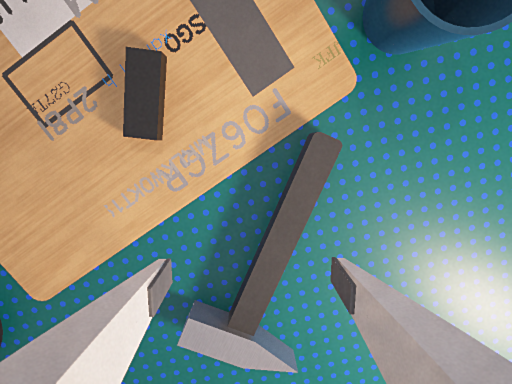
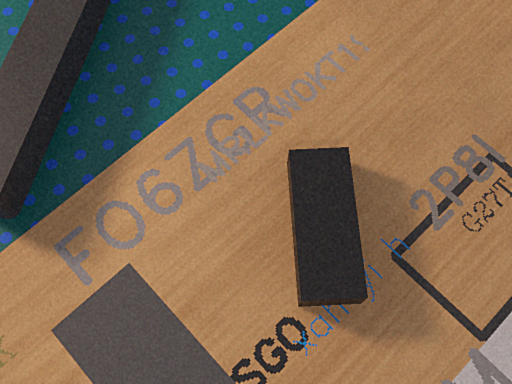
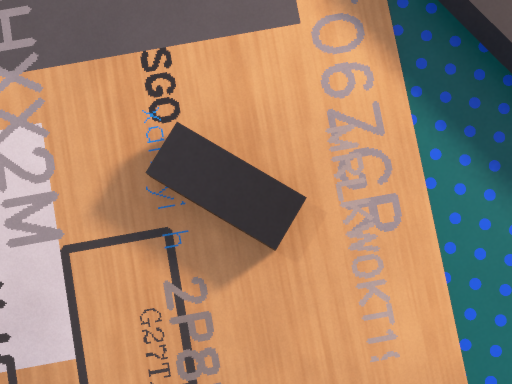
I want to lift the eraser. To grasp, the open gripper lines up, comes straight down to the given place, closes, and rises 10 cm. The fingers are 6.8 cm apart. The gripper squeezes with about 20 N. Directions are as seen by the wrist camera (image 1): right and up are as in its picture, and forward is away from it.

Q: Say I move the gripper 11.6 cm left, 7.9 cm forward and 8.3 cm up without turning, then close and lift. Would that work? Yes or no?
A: No
